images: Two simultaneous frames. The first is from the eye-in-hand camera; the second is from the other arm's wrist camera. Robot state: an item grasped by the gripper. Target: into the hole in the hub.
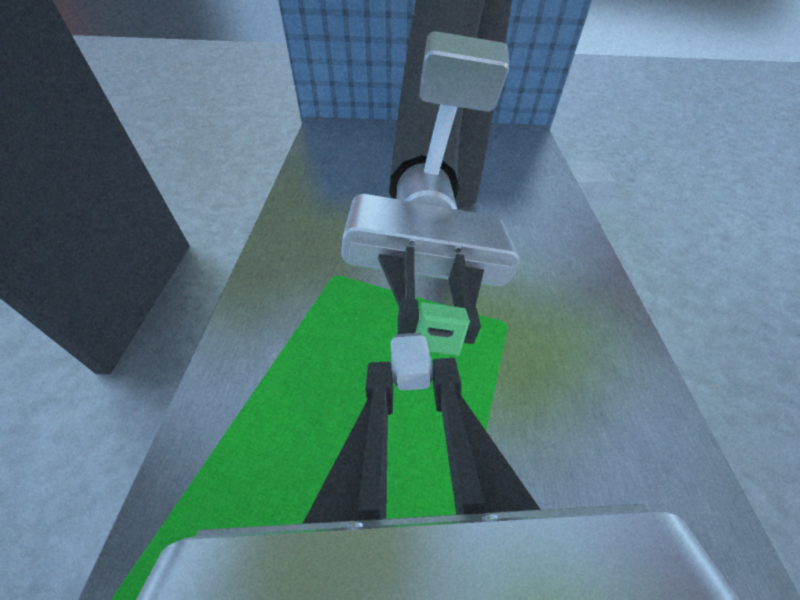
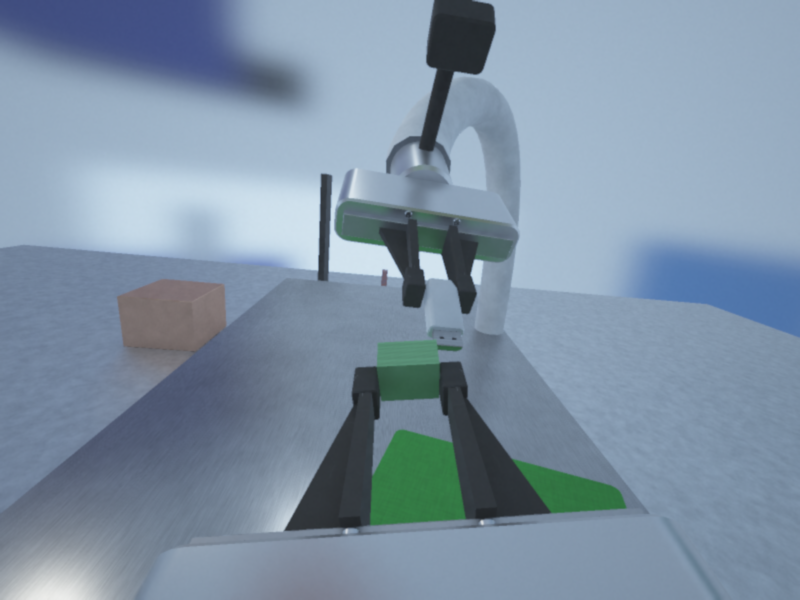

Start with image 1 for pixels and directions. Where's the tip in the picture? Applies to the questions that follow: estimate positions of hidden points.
(407, 337)

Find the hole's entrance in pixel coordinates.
(440, 332)

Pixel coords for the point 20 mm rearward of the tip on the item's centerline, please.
(410, 354)

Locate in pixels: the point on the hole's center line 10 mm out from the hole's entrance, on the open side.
(442, 343)

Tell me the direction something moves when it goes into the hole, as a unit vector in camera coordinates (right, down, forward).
[-0.03, -0.47, 0.88]

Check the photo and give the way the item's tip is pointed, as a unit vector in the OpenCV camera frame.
[-0.05, -0.32, 0.94]

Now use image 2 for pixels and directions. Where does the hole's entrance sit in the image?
(411, 351)

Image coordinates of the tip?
(447, 348)

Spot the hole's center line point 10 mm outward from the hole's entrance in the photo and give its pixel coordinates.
(410, 336)

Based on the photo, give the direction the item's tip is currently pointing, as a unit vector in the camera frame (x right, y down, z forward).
[0.04, 0.73, -0.68]

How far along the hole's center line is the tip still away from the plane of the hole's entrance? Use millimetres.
3.7 mm

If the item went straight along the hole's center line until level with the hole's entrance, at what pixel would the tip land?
(448, 354)

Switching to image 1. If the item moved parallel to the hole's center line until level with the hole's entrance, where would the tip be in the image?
(407, 333)

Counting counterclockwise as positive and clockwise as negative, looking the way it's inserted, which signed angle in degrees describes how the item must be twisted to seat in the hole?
-13°

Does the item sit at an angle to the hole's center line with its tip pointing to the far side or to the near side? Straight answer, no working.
far side

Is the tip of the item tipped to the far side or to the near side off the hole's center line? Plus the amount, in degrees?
9° to the far side

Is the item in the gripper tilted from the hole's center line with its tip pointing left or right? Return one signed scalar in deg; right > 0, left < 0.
-3

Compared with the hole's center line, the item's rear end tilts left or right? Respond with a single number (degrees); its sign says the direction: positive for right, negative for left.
3

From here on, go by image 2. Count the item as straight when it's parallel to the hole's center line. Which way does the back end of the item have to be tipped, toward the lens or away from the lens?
Away from the lens

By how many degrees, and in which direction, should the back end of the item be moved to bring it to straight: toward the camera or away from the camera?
9°, away from the camera
